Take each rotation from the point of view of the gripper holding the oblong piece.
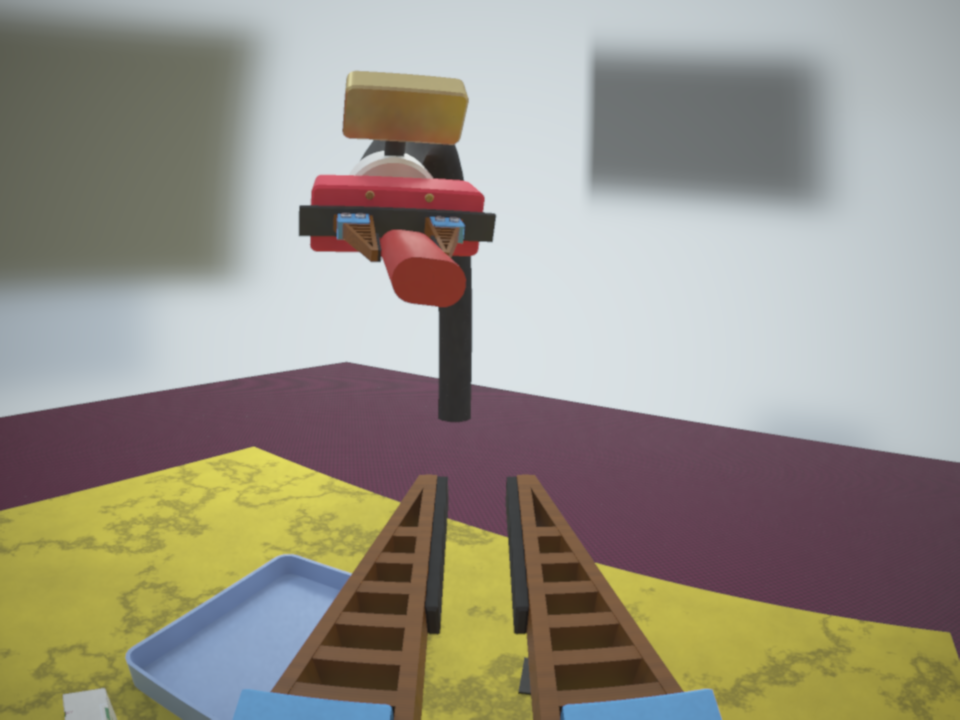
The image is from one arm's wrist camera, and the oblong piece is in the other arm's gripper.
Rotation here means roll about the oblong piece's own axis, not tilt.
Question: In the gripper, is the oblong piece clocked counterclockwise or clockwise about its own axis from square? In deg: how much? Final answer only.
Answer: Counterclockwise, 5°

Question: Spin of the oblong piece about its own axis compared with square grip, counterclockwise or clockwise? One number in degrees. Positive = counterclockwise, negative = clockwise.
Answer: 5
